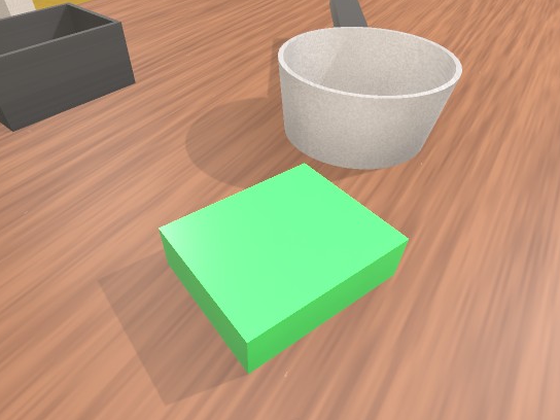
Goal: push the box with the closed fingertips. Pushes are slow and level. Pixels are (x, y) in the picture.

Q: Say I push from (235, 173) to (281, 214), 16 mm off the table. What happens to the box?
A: It slides, and turns clockwise by about 20° (seen from above).
